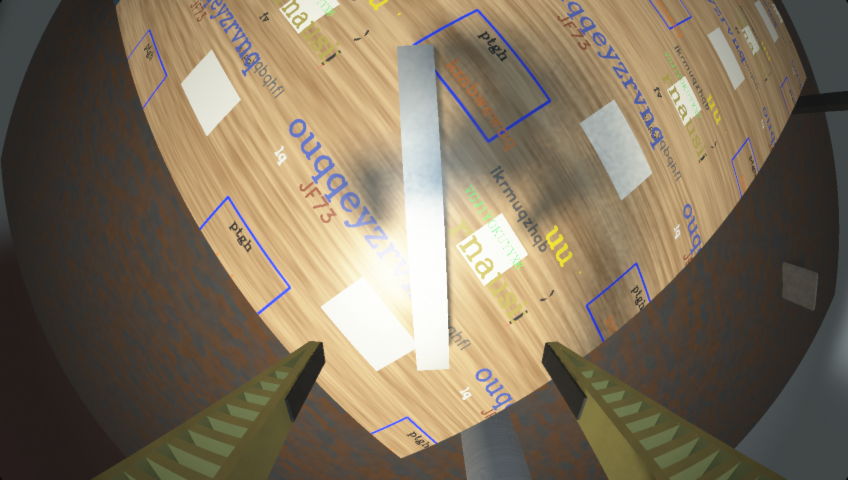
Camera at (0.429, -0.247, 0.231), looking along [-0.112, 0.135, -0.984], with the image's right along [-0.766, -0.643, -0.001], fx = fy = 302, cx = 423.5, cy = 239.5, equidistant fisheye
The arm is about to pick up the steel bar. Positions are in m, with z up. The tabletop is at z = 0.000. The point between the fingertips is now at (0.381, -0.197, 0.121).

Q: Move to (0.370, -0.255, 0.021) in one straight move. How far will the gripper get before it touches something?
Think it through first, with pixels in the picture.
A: Path of the gripper's tip: (435, 357) to (494, 232)
Height above the table: 0.121 m to 0.021 m
After 0.108 m, a finger hits the steel bar at (422, 229).
Answer: About 0.108 m

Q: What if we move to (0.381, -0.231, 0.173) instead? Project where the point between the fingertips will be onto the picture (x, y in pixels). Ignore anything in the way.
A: (534, 373)

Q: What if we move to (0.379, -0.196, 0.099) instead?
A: (434, 336)

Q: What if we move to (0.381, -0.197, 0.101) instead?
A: (433, 335)

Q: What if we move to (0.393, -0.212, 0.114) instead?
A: (435, 308)
